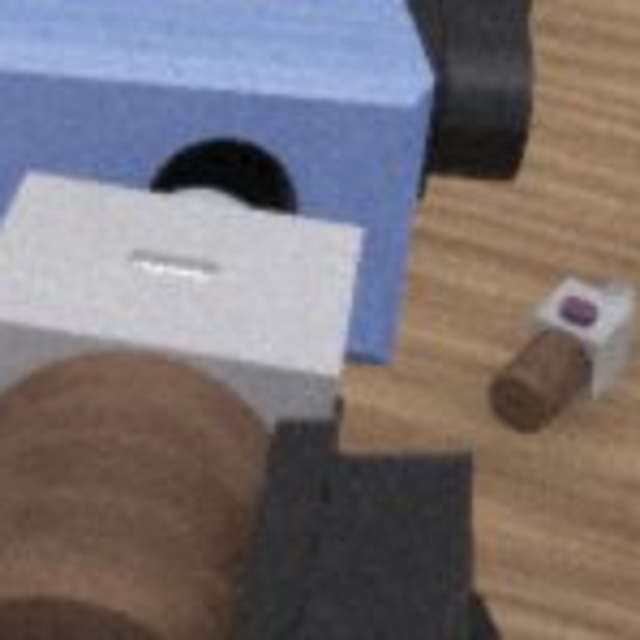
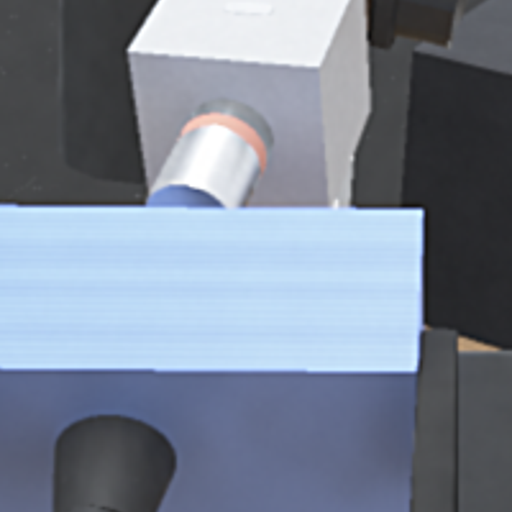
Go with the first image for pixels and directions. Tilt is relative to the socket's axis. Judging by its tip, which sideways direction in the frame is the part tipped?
Right
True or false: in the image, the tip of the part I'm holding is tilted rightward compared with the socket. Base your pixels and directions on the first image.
True
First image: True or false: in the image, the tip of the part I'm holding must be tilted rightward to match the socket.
False
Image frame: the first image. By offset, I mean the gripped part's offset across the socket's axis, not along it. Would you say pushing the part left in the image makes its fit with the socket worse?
Yes
